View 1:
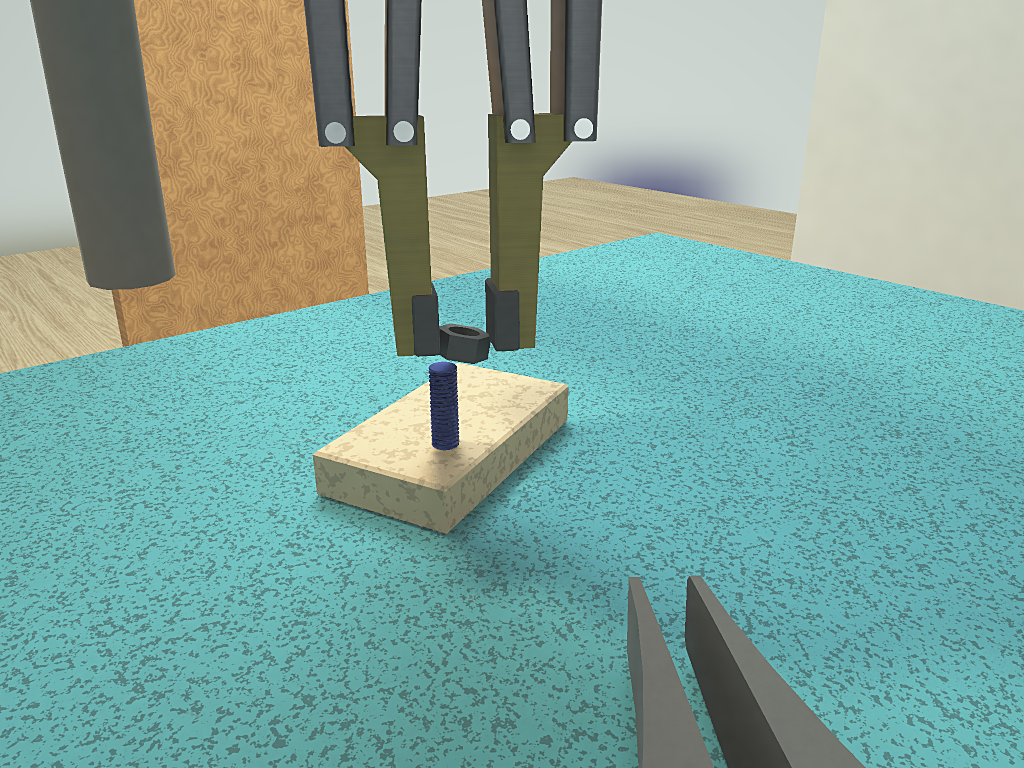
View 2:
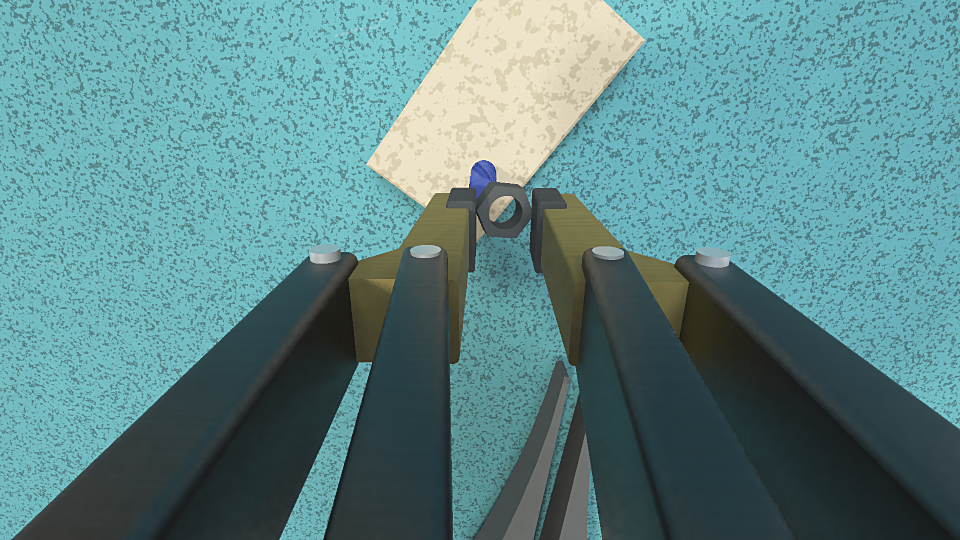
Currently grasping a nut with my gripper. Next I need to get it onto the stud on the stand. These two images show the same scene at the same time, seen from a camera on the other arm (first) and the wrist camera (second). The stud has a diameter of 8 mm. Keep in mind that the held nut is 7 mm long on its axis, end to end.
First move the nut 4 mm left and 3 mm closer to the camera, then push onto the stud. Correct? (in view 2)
Not yet. Tilt the nut's back end 11 degrees left and 4 degrees farther from the camera, pivoting on its leading end. Then make that move, and guide it straight on.
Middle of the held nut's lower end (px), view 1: (460, 355)
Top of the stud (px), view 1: (442, 366)
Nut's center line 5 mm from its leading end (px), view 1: (463, 337)
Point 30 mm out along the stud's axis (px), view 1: (438, 257)
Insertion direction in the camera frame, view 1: [0.00, 0.92, 0.39]
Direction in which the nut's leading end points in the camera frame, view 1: [-0.18, 0.94, 0.29]
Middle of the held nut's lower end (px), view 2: (499, 206)
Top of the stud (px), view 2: (482, 192)
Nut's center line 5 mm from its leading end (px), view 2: (504, 211)
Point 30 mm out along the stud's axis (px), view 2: (481, 230)
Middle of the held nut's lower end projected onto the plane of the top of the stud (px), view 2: (499, 202)
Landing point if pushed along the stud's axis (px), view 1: (460, 369)
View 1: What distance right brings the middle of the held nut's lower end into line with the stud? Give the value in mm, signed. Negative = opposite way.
-5
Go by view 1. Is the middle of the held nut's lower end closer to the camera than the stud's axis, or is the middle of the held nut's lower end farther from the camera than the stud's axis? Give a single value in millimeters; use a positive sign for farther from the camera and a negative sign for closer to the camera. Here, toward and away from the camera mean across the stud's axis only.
-2
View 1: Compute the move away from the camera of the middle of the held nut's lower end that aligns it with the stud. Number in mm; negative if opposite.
2
